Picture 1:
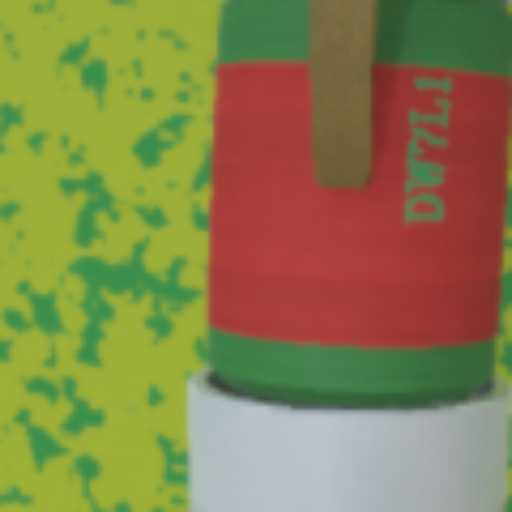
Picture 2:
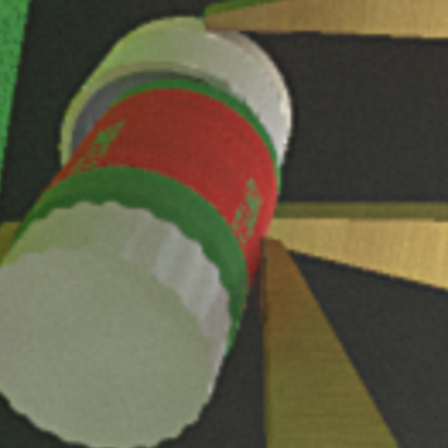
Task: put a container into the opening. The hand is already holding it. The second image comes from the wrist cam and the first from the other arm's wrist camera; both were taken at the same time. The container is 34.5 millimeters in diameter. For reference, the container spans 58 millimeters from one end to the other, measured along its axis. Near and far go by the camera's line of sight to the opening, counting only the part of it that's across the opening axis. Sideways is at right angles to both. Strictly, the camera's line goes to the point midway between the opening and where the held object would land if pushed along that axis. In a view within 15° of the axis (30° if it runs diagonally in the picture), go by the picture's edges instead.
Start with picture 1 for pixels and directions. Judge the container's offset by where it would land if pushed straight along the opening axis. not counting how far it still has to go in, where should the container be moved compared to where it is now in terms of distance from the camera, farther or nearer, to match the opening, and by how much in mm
farther, 3.8 mm
